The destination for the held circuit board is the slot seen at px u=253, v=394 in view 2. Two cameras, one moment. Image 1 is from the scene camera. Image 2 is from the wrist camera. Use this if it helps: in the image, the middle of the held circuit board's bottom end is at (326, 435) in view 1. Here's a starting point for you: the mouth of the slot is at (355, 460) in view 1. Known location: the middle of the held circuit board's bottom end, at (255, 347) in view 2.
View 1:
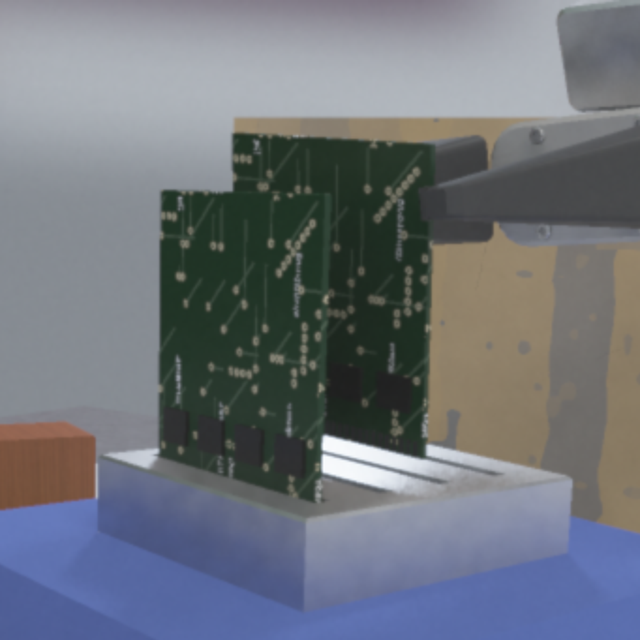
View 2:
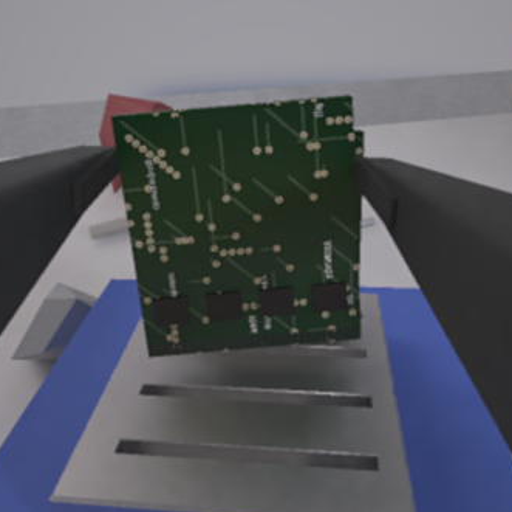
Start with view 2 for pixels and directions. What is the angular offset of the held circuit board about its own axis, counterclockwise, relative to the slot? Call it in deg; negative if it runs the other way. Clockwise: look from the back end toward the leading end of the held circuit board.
8
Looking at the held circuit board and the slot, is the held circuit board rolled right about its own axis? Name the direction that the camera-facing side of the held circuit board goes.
Yes
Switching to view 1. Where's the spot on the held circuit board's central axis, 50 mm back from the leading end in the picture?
(327, 216)
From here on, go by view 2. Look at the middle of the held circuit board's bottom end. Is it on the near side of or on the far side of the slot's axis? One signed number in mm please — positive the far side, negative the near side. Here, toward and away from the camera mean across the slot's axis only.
9.9
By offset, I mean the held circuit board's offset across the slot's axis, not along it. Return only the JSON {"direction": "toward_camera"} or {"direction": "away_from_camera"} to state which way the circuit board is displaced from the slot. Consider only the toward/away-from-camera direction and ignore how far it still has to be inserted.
{"direction": "away_from_camera"}
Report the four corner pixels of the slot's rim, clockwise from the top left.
(144, 383), (370, 395), (372, 407), (139, 394)
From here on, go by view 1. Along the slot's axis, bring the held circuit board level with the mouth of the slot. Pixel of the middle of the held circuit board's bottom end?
(325, 465)
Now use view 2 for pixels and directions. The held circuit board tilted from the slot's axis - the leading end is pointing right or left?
Right
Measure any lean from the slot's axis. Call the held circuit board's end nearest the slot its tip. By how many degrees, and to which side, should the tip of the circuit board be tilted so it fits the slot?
2° to the left
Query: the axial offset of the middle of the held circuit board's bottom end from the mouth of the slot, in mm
6.9 mm
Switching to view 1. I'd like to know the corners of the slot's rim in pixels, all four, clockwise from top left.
(272, 441), (284, 440), (451, 482), (439, 483)
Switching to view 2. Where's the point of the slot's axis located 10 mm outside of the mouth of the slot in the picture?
(252, 364)
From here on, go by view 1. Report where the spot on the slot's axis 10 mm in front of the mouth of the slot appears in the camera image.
(357, 418)
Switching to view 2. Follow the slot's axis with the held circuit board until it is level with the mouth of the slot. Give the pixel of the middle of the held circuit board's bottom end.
(256, 367)
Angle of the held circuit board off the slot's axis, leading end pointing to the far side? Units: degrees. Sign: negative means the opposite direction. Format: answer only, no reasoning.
-5
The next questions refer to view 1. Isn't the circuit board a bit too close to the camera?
Yes
